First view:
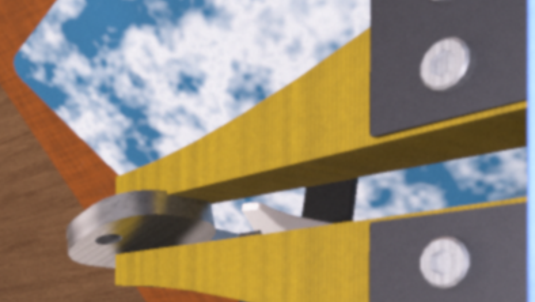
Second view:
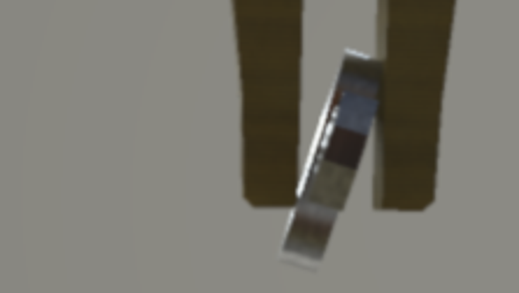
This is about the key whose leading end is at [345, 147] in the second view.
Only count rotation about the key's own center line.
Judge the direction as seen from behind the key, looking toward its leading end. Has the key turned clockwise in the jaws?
No
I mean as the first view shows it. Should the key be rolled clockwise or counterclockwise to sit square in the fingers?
Clockwise
